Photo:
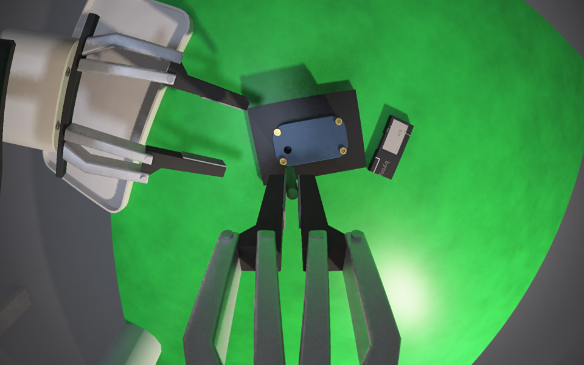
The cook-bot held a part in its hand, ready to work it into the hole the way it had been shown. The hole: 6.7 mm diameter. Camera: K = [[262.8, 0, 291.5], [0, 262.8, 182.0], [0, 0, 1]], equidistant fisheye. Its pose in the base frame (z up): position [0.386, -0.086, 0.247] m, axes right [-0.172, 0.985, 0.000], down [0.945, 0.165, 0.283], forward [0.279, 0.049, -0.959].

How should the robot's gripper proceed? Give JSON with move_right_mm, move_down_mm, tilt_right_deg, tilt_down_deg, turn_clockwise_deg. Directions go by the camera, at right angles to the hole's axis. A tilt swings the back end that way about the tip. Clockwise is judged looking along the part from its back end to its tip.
{"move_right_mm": -1.7, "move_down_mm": -9.1, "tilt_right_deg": -2, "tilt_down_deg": 0, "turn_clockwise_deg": 0}
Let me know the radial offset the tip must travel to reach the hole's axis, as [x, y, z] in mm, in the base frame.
[-8.7, -3.3, 0.0]
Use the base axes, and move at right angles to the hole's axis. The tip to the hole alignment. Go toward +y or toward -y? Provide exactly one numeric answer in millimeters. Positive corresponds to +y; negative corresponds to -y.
-3.3
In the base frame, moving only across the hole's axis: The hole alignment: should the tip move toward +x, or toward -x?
-x
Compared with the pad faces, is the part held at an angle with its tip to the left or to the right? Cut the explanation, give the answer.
Left
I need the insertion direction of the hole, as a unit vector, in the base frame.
[0.00, 0.00, -1.00]
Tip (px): (289, 170)
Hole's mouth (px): (287, 149)
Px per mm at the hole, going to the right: 1.2
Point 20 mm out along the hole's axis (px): (287, 154)
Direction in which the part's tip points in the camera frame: [-0.04, -0.28, 0.96]
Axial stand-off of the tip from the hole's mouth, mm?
Can't tell exactly when looking along the axis: roughly 26 to 49 mm. A side view would help.
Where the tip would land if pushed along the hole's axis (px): (289, 160)
